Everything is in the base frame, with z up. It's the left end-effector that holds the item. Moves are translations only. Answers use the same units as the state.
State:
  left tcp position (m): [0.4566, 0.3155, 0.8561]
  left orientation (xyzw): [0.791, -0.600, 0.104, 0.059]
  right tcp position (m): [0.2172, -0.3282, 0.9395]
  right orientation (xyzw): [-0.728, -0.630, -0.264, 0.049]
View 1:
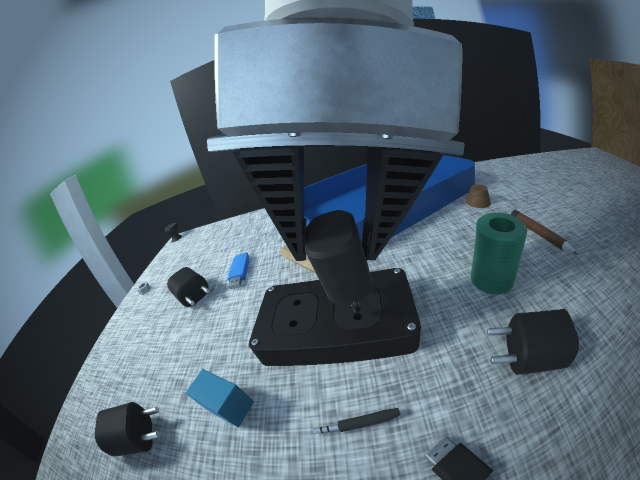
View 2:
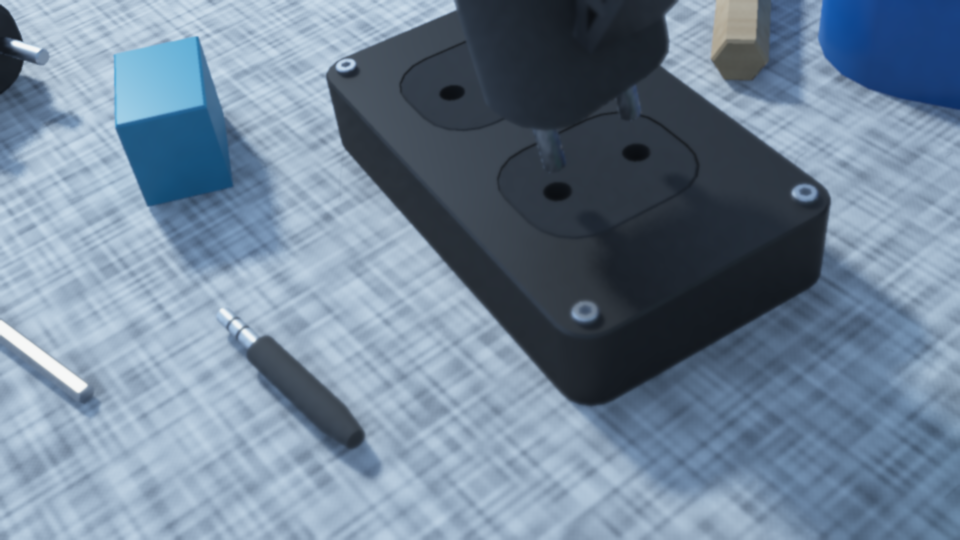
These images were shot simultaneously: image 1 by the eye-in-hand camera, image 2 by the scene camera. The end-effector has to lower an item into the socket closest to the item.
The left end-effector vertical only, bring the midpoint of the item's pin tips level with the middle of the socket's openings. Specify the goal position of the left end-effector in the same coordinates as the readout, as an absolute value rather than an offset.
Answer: [0.4566, 0.3155, 0.8481]

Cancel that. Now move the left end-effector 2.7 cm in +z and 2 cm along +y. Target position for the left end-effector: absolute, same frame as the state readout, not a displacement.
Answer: [0.4566, 0.3355, 0.8831]
